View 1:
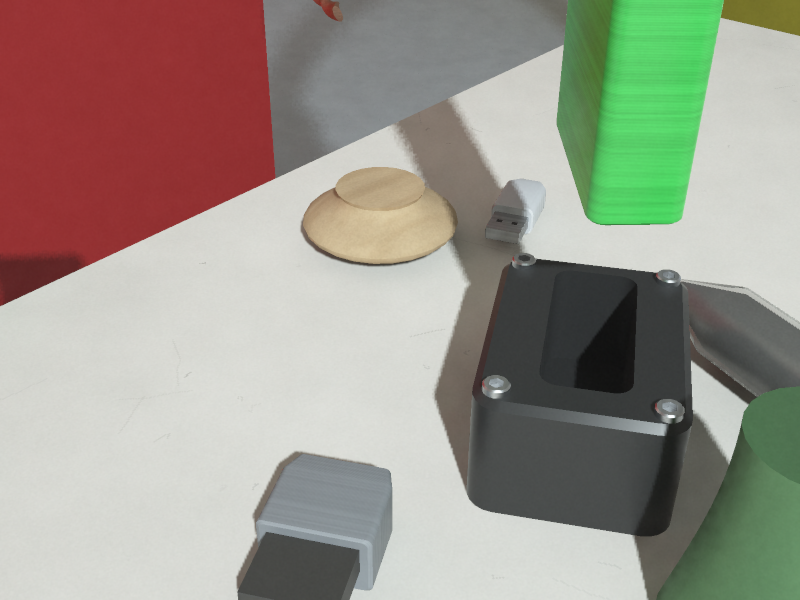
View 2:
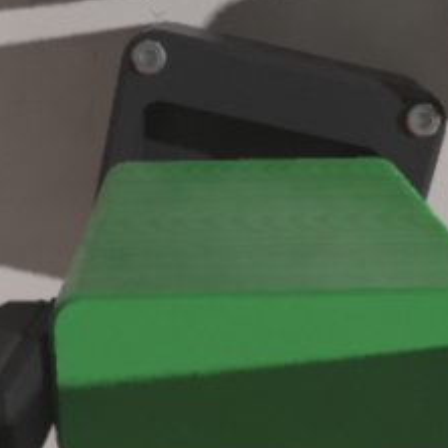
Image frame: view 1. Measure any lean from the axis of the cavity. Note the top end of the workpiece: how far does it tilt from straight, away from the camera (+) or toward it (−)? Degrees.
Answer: -3°

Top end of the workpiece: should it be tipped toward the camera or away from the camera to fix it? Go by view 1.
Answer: away

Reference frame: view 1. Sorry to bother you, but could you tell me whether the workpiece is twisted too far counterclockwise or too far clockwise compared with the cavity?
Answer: Counterclockwise
